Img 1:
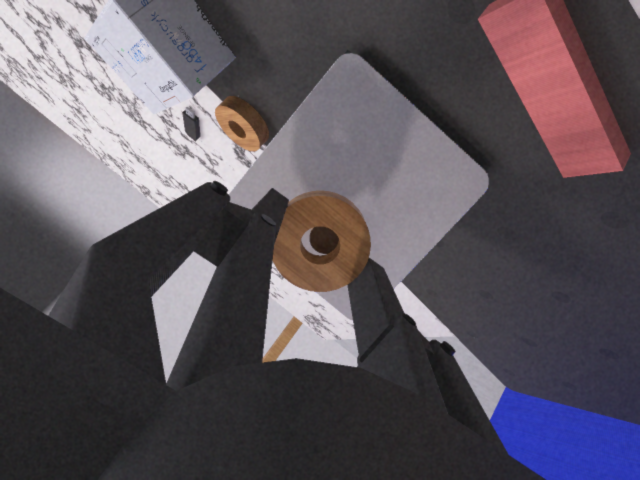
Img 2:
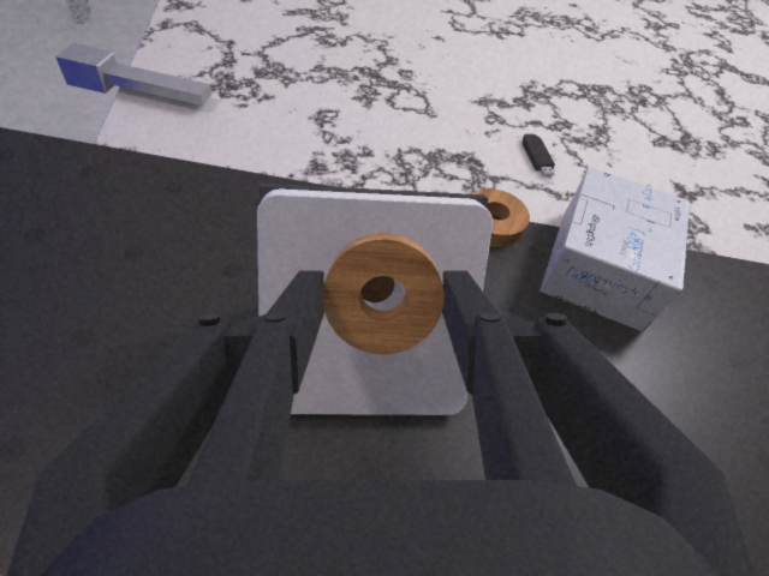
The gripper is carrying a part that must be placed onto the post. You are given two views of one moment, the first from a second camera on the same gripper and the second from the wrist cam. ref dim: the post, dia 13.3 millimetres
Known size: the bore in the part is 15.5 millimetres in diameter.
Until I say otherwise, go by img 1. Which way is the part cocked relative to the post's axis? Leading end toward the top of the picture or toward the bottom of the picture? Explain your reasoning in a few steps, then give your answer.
Leading end at (320, 237)
10 mm back along its center line: (320, 245)
If it were straight, that would be at (319, 242)
The difference has a component of 2.6 px toward the bottom of the picture
At about 2.54 px/mm, that's 2.6 / 2.54 = 1.0 mm
Its rear end leans asin(1.0 / 10) = 6° that way, so its leading end points toward the top of the picture
Answer: Up
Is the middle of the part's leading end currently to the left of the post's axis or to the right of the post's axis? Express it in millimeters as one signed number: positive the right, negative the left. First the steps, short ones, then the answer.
Leading end at (320, 237), post at (325, 238)
Gap along the axis ≈ 4.3 mm
Pushed straight on, it lands at (320, 235)
Its miss has a component of 4.7 px to the left
Scale that way ≈ 2.4 px/mm
Offset = 4.7 / 2.4 = 2.0 mm
Answer: -2.0
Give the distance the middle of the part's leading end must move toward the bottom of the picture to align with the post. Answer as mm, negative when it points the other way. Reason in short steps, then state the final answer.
Leading end at (320, 237), post at (325, 238)
Gap along the axis ≈ 4.3 mm
Pushed straight on, it lands at (320, 235)
Its miss has a component of 3.0 px toward the top of the picture
Scale that way ≈ 2.35 px/mm
Offset = 3.0 / 2.35 = 1.3 mm
Answer: 1.3
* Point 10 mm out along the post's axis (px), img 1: (324, 243)
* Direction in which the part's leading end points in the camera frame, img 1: [0.00, -0.30, 0.95]
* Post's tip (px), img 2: (375, 285)
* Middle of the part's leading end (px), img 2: (383, 288)
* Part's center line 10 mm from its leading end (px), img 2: (383, 298)
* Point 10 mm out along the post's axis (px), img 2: (377, 295)
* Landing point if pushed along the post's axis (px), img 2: (382, 284)
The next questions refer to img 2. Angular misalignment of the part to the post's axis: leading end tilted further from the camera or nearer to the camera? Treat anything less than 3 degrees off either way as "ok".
Further
